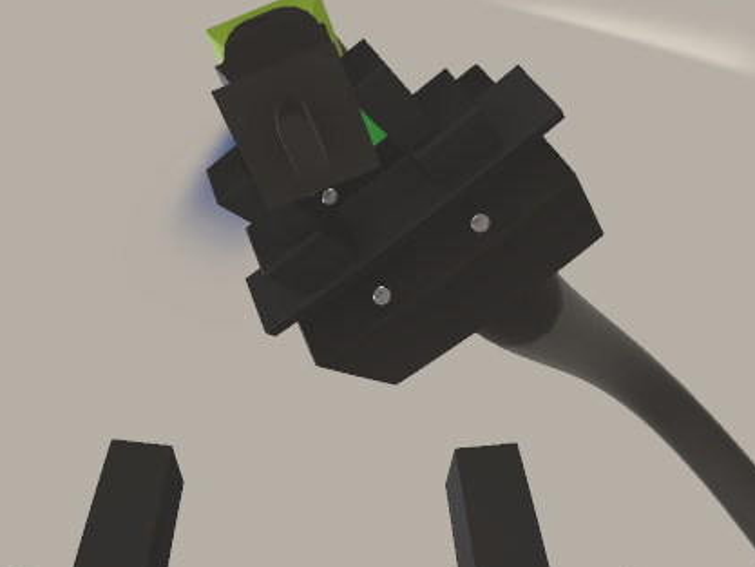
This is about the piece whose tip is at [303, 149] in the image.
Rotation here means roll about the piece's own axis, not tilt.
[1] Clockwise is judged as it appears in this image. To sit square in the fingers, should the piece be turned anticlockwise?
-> Yes
